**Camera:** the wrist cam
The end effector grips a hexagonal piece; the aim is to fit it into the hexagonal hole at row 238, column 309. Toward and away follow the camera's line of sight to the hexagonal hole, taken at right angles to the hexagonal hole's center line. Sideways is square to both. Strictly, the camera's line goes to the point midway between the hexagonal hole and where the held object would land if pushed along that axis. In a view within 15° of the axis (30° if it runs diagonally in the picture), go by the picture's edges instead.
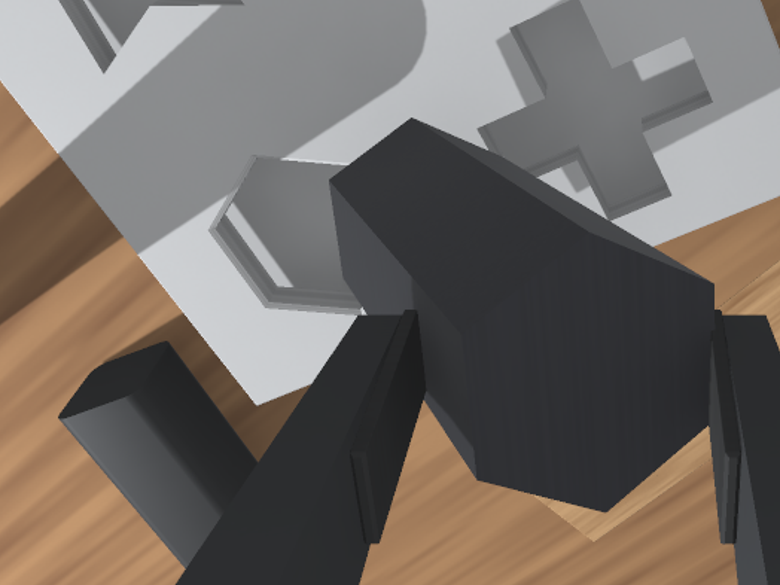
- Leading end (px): [423, 216]
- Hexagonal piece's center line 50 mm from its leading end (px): [504, 292]
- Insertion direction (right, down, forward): [-0.01, -0.52, 0.85]
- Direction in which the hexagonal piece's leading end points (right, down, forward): [-0.42, -0.31, 0.85]
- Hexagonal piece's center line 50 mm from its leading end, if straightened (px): [372, 360]

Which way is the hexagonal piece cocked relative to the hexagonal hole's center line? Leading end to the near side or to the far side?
Far side

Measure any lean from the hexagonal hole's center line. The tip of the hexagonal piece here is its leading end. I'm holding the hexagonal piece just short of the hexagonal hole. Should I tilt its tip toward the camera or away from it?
Toward the camera.

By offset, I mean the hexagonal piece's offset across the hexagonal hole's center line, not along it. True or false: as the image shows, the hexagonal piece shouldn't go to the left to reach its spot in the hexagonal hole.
False

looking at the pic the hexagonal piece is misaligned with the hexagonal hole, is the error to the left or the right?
to the right

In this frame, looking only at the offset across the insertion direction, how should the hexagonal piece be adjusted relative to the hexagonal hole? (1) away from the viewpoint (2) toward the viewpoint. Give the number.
1
